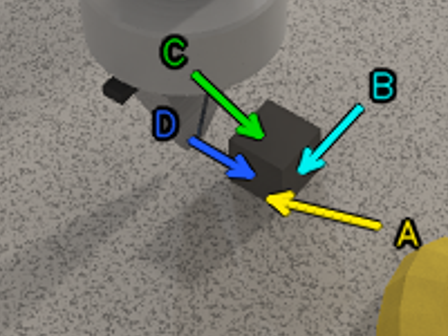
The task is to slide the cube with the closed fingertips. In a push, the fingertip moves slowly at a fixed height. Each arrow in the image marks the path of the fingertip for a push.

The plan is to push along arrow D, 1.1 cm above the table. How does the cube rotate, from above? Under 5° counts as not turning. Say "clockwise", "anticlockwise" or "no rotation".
anticlockwise
